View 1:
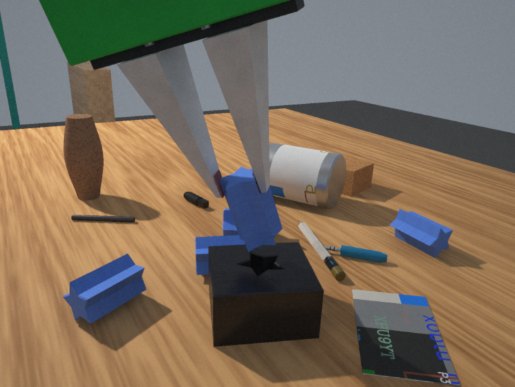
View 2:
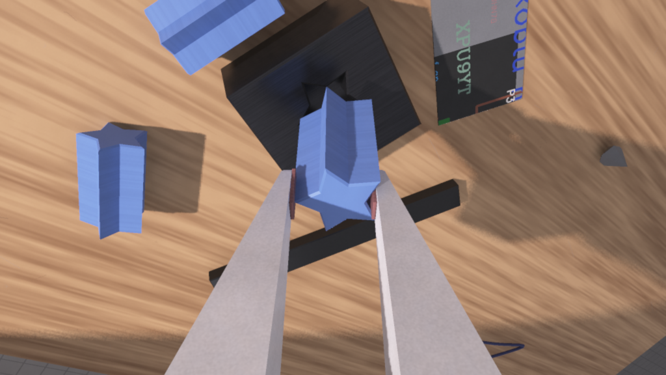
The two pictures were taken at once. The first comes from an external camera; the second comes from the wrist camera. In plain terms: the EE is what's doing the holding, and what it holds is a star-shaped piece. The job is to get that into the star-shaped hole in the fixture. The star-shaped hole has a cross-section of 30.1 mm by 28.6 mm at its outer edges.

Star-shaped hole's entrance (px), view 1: x=261, y=262
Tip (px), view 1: x=261, y=238
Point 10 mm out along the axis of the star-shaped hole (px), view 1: x=262, y=249
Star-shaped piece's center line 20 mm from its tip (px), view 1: x=253, y=213
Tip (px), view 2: x=338, y=117
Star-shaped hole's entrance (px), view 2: x=330, y=106
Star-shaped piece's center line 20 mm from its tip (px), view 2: x=339, y=149
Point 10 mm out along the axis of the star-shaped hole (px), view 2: x=336, y=115
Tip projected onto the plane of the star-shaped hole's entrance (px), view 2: x=328, y=101
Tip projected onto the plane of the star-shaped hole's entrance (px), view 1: x=261, y=260
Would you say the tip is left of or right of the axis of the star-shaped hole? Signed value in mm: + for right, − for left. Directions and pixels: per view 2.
-1.0
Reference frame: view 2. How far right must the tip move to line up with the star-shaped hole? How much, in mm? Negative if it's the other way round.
1.0
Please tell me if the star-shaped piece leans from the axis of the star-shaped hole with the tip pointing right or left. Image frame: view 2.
Right
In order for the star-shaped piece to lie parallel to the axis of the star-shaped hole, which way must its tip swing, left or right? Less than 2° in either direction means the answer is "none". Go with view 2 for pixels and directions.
Left
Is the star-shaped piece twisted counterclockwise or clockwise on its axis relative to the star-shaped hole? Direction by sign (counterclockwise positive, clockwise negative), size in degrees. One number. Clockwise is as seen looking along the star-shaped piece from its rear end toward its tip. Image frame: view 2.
-27
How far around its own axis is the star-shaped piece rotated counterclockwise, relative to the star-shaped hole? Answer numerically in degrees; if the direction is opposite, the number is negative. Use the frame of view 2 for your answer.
-27
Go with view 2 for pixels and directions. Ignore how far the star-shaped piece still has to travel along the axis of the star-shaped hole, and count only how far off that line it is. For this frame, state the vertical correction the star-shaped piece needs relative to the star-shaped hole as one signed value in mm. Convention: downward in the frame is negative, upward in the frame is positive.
-2.1 mm
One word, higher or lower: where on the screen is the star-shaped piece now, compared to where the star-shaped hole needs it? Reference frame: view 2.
higher
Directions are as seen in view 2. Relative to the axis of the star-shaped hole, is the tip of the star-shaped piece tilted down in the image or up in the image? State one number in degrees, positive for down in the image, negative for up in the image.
-10
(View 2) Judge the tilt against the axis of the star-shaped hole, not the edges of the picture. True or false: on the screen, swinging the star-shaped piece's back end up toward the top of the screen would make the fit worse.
False
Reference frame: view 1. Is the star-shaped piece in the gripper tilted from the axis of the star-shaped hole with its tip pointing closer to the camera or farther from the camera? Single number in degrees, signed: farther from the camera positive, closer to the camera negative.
6
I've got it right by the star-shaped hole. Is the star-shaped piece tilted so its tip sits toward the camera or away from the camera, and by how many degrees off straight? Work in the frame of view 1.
Tip away from the camera, 6°
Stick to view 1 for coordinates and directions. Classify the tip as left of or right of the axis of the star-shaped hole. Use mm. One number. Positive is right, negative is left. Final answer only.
-0.4
